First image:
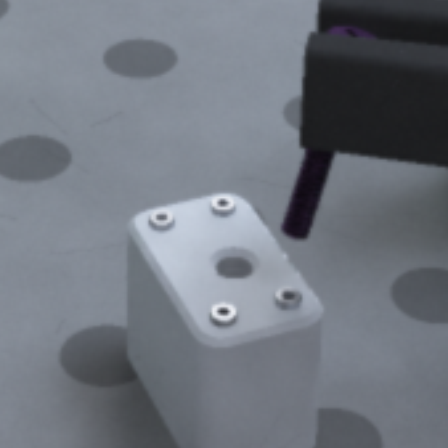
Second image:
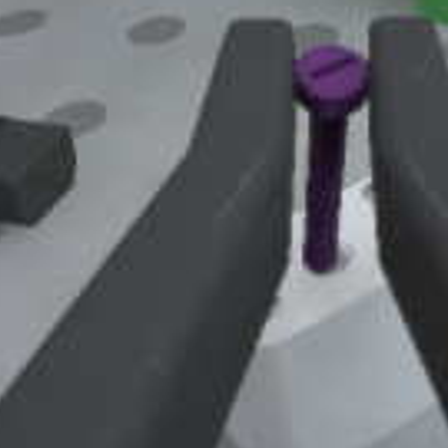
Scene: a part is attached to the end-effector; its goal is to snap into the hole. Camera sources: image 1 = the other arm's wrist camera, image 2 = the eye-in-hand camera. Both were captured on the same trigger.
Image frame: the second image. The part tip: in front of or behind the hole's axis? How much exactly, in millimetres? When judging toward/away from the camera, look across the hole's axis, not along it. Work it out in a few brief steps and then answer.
The second image: bottom at (319, 260), hole at (326, 256)
The first image: bottom at (294, 232), hole at (234, 262)
Let g be the gap along the axis, d the offset away from the second image's camera, and s the offset to the right in the second image
s ≈ -1.0 mm
In the second image it looks -0.3 mm out along the axis: 0.78 g + 0.63 d = -0.3
In the first image it looks 9.7 mm across the axis (right is positive): -1.0 d + 0.04 s = 9.7
Solving: g = 7.5 mm, d = -9.7 mm
=> In front, 9.7 mm

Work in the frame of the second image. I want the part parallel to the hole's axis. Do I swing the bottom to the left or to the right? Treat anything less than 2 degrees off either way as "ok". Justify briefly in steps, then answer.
Bottom at (319, 260)
30 mm back along its center line: (329, 104)
If it were straight, that would be at (291, 73)
The difference has a component of 32.6 px to the right
At about 7.93 px/mm, that's 32.6 / 7.93 = 4.1 mm
Its top leans asin(4.1 / 30) = 8° that way, so its bottom points to the left
=> Right

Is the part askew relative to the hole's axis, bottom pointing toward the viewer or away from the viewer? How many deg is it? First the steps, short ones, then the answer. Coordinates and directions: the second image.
If it were straight, the part would be seen about 51° from end-on
It's seen about 38° from end-on
Its top leans 51 - 38 = 13° toward the viewer, so its bottom points away from the viewer
=> Away, 13 degrees
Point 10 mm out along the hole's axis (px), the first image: (235, 213)
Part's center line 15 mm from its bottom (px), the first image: (319, 153)
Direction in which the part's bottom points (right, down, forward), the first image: [-0.27, 0.92, 0.28]
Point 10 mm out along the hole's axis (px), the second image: (318, 201)
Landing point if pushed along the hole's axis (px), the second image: (325, 302)
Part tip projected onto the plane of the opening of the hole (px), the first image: (292, 270)

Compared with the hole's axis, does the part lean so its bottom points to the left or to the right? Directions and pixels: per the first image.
Left
